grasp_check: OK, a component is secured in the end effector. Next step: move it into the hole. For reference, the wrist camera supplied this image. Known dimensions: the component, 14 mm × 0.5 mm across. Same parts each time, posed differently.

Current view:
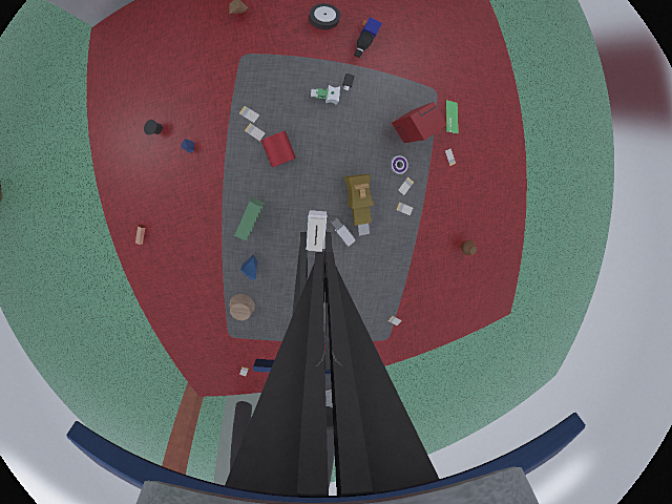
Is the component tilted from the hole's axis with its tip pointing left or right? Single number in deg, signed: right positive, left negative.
1

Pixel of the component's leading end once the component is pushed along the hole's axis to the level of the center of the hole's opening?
x=324, y=242

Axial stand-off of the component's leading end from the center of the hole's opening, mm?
Hard to tell at this size: about 5 to 23 mm. A closer look would settle it.

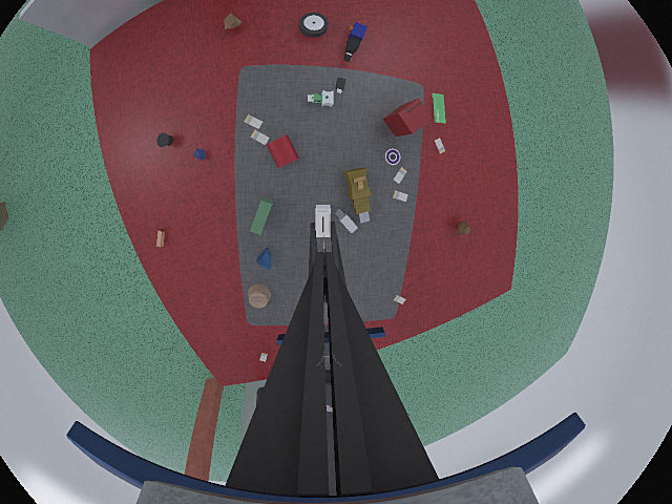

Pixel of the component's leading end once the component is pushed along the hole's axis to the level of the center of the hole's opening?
x=323, y=224

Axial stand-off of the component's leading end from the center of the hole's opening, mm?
Hard to tell at this size: about 48 to 71 mm. A closer look would settle it.

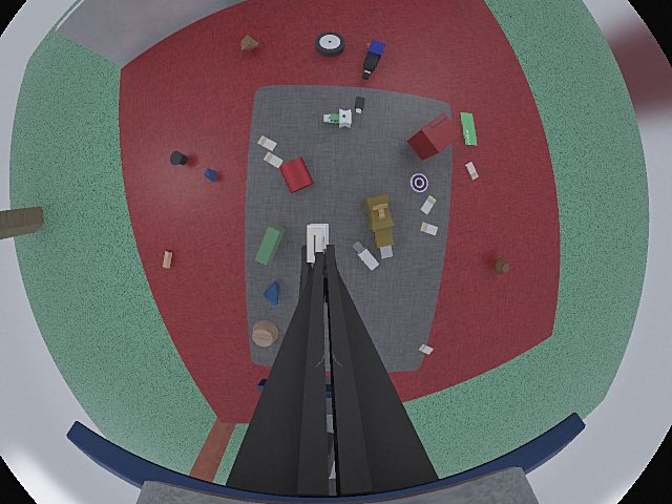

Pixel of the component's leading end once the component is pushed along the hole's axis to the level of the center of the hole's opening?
x=324, y=246

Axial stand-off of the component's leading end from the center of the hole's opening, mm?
Hard to tell from nearly end-on: about 0 to 15 mm. A look from the side would settle it.
